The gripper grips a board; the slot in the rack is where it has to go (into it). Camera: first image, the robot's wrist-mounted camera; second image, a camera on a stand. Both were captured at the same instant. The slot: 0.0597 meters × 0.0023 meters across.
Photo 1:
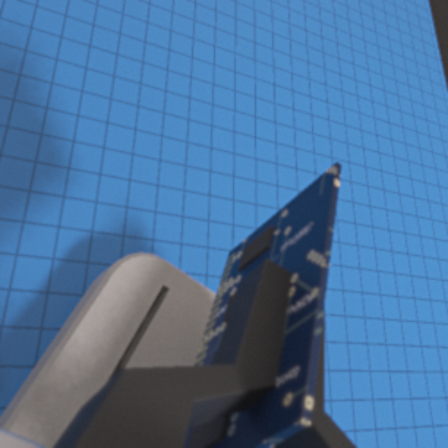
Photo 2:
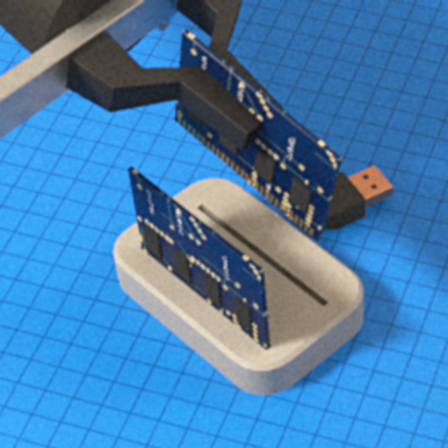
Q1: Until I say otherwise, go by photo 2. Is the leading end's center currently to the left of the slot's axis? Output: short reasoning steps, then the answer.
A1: Leading end at (246, 179), slot at (261, 253)
Gap along the axis ≈ 39.7 mm
Pushed straight in, it lands at (254, 265)
Its miss has a component of 7.2 px to the left
Scale that way ≈ 3.13 px/mm
Offset = 7.2 / 3.13 = 2.3 mm
So: Yes
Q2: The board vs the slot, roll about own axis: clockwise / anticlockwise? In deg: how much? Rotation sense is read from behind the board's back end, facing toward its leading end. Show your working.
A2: Across its leading end, its midline runs from (178, 121) to (317, 238)
Matched to the slot, that would run from (183, 117) to (312, 242)
So it's rolled about 4° anticlockwise
So: 4 degrees anticlockwise
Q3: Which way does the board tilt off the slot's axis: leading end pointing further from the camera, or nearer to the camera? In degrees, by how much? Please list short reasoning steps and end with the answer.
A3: Leading end at (246, 179)
30 mm back along its center line: (256, 120)
If it were straight, that would be at (240, 106)
The difference has a component of 13.4 px nearer to the camera
At about 2.47 px/mm, that's 13.4 / 2.47 = 5.4 mm
Its back end leans asin(5.4 / 30) = 10° that way, so its leading end points further from the camera
So: 10 degrees further
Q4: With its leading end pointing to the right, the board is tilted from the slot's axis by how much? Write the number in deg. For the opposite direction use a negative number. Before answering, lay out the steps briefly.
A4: Leading end at (246, 179)
30 mm back along its center line: (256, 120)
If it were straight, that would be at (240, 106)
The difference has a component of 15.1 px to the right
At about 3.53 px/mm, that's 15.1 / 3.53 = 4.3 mm
Its back end leans asin(4.3 / 30) = 8° that way, so its leading end points to the left
So: -8
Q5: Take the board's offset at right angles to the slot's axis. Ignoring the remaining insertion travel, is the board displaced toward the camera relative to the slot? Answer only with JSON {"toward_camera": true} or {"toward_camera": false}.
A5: {"toward_camera": true}
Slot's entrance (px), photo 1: (108, 388)
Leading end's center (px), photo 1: (199, 358)
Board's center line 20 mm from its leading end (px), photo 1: (254, 317)
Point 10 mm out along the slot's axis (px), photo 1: (123, 381)
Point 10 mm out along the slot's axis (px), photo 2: (259, 233)
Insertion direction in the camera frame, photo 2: [0.00, 0.62, 0.79]
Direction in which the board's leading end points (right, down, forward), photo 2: [-0.16, 0.47, 0.87]
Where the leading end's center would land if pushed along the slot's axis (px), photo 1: (128, 389)
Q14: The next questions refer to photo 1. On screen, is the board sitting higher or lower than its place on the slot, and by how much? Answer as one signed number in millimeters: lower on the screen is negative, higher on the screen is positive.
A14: -2.2 mm
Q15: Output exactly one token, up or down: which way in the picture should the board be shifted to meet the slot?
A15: up
